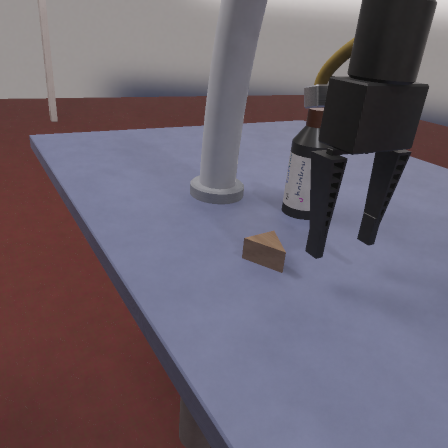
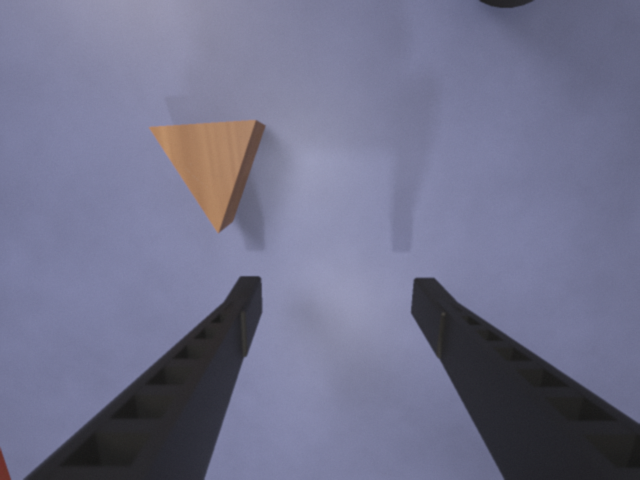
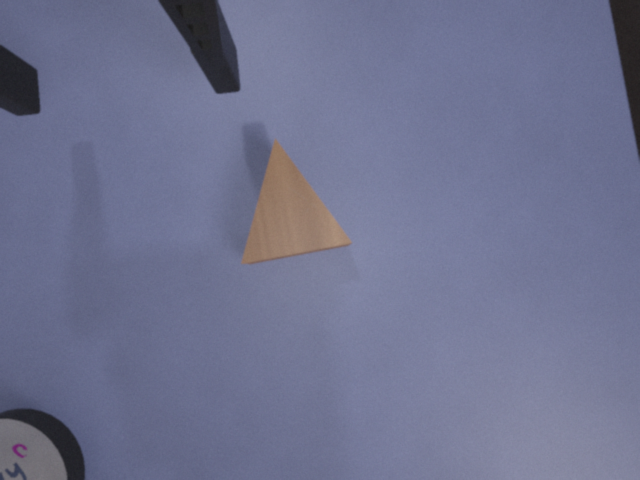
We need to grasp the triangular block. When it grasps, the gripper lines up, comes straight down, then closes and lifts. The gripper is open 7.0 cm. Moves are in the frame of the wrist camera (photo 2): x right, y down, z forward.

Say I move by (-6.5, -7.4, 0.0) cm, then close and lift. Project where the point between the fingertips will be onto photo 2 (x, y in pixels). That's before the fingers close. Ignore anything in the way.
(198, 137)

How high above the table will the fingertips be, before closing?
1.8 cm

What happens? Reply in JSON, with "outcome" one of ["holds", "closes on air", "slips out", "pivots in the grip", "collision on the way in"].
{"outcome": "holds"}

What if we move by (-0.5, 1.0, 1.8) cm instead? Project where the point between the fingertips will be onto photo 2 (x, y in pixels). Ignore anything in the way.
(325, 308)

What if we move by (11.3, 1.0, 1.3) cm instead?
(559, 310)

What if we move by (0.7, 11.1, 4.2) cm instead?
(345, 469)
